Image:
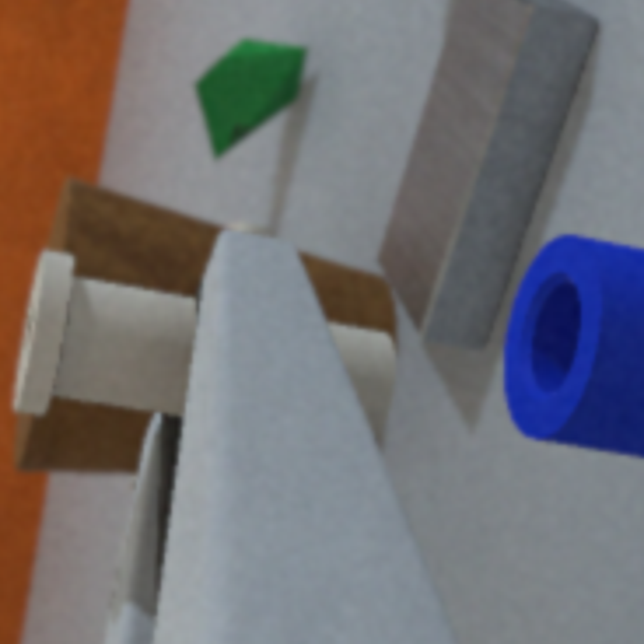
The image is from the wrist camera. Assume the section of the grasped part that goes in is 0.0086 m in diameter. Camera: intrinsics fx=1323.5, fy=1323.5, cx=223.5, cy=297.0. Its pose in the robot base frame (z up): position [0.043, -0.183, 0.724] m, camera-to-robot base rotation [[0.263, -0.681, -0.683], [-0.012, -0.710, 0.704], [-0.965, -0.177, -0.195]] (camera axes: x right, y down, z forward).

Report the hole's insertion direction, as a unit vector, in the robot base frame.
[0.00, 0.00, -1.00]
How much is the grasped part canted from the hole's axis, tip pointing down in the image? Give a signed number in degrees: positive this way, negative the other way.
0
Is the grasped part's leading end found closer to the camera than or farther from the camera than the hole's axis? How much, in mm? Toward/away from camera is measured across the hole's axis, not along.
Closer, 4 mm
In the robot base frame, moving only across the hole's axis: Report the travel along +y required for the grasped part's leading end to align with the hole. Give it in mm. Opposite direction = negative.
7
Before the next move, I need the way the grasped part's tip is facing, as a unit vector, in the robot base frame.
[0.00, 0.00, -1.00]
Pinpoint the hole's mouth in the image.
(548,336)
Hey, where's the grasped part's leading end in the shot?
(375,389)
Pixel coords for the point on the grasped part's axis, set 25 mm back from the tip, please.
(45,332)
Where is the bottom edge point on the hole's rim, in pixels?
(539,392)
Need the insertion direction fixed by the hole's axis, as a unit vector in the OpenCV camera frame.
[0.96, 0.18, 0.20]
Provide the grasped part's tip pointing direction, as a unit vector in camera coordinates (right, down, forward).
[0.97, 0.18, 0.19]
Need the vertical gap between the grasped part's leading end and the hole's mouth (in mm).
15 mm
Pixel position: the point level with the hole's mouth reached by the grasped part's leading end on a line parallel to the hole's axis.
(556,420)
